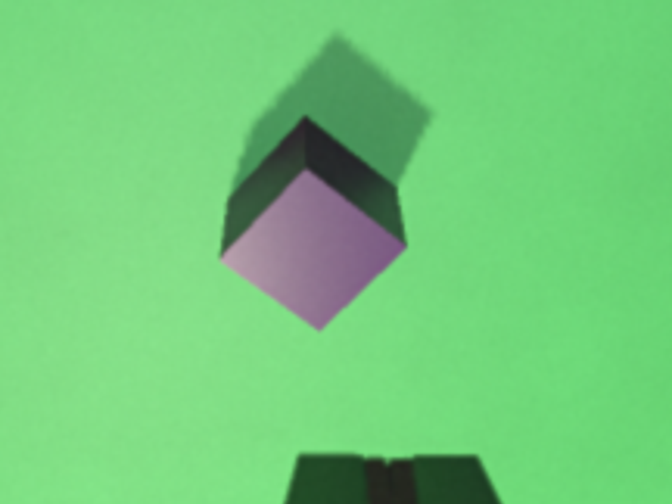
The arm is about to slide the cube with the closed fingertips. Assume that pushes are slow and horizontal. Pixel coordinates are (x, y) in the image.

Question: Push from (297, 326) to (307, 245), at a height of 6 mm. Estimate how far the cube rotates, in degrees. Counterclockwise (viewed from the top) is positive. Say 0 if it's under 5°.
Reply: 12
